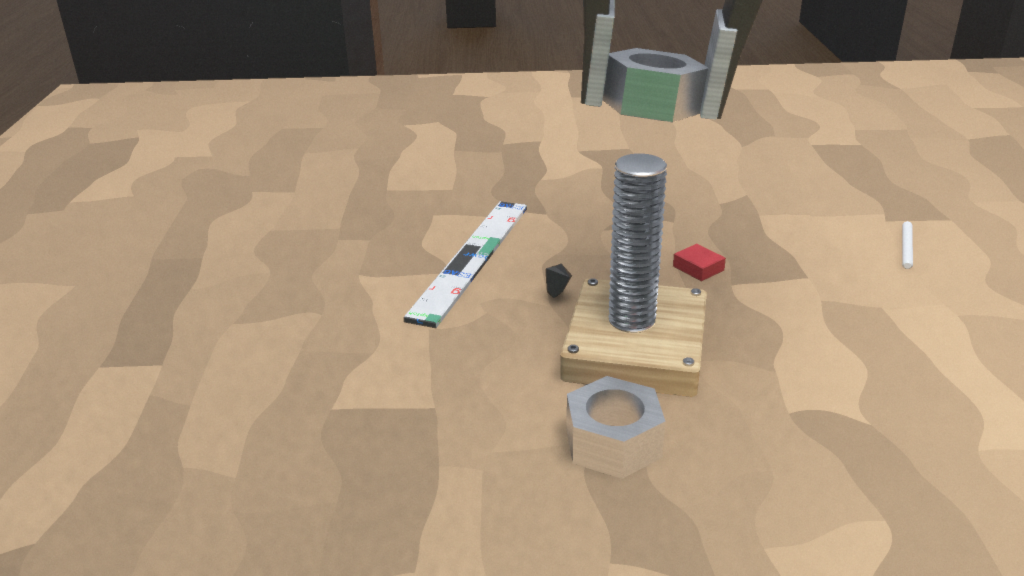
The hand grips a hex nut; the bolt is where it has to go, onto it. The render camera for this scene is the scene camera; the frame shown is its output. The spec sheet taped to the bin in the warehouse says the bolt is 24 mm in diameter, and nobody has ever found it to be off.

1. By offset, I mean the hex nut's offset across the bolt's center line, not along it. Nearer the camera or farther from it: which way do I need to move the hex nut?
Nearer the camera.
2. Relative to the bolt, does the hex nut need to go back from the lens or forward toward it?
Forward toward the lens, 9.0 mm.
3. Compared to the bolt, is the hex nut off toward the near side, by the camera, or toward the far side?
Toward the far side, 9.0 mm.
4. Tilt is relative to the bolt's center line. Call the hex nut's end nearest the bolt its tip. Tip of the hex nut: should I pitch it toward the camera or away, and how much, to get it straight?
Away, 5°
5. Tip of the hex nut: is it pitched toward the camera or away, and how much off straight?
Toward, 5°
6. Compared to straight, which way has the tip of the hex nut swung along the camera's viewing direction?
Toward the camera
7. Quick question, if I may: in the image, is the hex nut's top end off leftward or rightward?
It is off 6° rightward.
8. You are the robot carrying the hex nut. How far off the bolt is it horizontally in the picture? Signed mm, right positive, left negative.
+2.6 mm
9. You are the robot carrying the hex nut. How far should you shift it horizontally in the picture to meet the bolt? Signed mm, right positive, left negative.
-2.6 mm
